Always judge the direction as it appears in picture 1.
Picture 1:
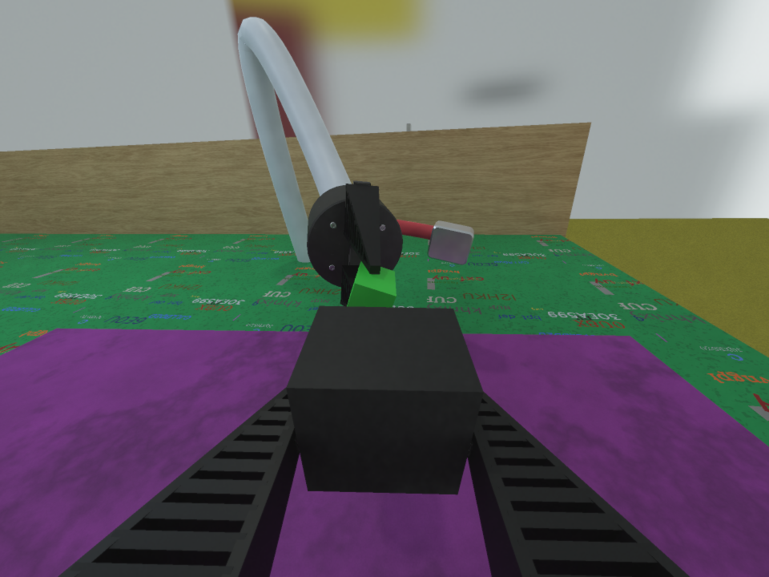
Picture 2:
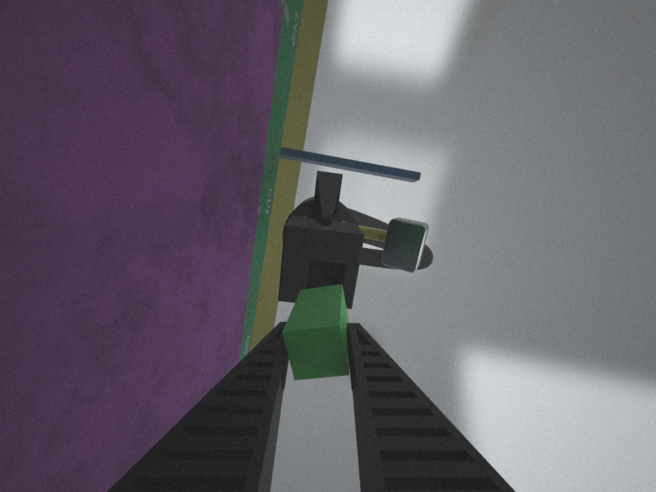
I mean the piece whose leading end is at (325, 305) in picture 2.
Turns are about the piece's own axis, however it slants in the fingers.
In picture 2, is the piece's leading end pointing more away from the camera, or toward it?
Away
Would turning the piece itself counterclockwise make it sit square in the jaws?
Yes
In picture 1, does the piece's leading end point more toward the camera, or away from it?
Toward
